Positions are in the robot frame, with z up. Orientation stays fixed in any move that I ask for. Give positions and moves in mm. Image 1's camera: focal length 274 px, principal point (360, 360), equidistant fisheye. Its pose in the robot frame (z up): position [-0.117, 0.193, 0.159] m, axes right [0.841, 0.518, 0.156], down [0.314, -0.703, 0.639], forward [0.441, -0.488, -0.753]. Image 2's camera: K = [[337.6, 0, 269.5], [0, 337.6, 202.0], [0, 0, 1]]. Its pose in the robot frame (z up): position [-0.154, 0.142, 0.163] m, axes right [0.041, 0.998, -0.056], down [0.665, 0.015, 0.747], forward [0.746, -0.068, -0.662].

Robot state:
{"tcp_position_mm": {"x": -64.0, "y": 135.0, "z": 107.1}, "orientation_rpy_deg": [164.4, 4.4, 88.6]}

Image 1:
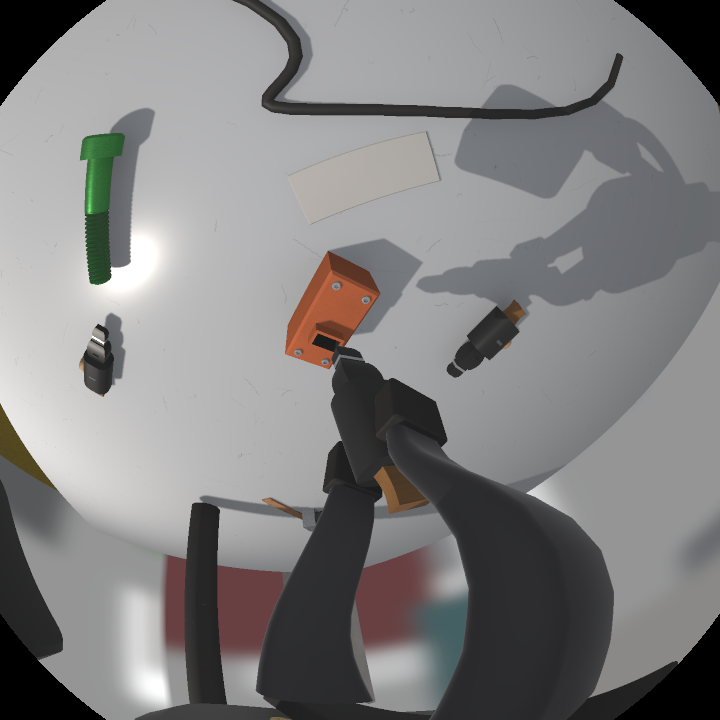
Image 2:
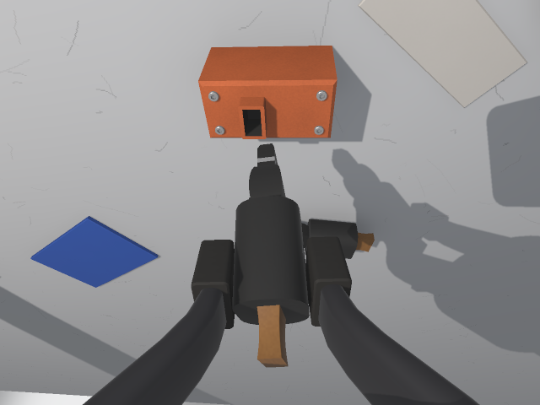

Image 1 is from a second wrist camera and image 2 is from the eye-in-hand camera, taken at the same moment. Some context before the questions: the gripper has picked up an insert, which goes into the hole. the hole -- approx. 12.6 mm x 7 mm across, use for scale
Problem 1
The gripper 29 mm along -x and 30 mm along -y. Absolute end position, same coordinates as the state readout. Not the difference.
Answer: {"x": -93.0, "y": 105.0, "z": 107.1}

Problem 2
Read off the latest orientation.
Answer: [164.4, 4.4, 88.6]

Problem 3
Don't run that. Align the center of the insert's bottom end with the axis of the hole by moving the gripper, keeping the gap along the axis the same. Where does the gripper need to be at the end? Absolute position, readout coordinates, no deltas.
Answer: {"x": -68.7, "y": 128.3, "z": 107.1}
